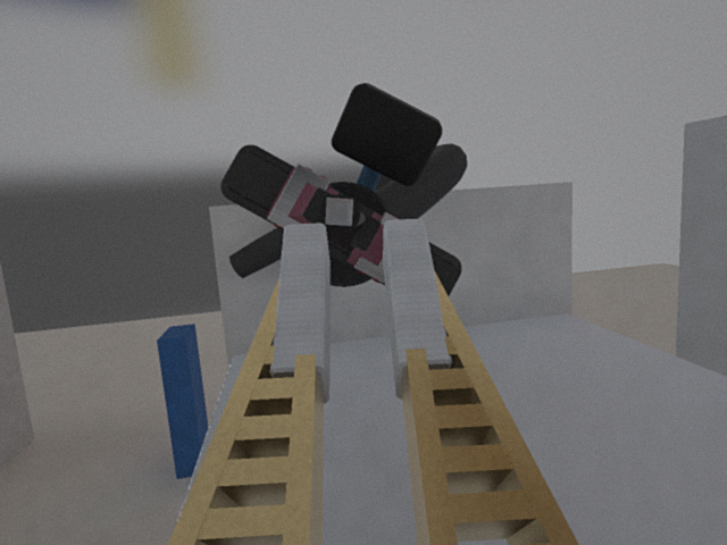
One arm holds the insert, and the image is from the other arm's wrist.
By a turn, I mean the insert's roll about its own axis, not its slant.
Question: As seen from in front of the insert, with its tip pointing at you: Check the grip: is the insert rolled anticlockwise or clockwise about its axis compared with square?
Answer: Anticlockwise
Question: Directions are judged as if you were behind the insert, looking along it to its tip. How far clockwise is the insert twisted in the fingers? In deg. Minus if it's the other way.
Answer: 25.2
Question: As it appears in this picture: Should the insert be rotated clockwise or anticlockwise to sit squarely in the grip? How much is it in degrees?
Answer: Clockwise, 25.2°
